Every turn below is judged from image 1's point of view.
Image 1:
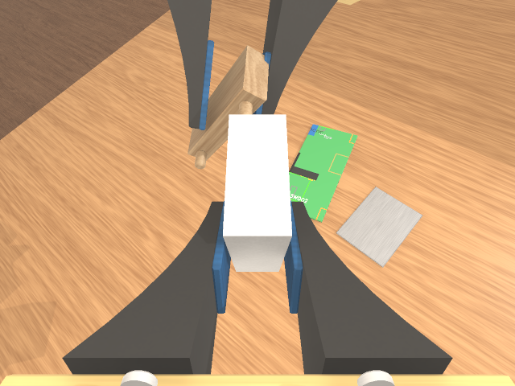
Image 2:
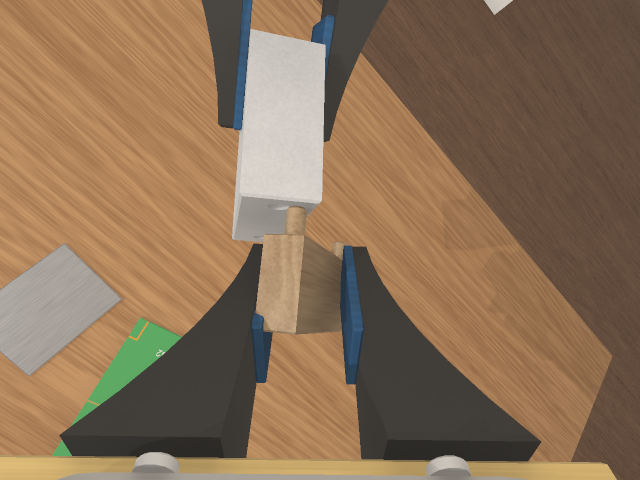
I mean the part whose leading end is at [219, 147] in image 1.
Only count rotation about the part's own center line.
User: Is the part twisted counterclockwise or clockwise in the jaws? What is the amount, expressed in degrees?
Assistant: Clockwise, 20°
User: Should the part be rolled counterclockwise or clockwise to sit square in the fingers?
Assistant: Counterclockwise
